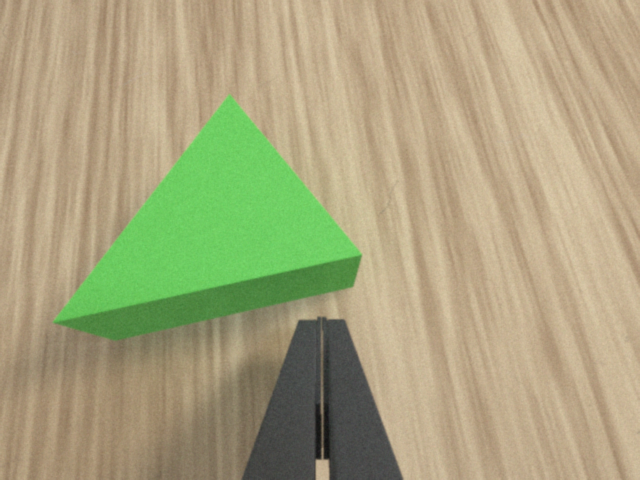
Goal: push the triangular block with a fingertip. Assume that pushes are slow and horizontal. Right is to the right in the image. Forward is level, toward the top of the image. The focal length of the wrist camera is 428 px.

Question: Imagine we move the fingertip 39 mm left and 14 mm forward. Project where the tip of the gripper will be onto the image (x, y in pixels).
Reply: (189, 290)

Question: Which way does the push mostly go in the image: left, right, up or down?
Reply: left

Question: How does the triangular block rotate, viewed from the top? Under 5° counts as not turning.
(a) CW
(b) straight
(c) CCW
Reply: a
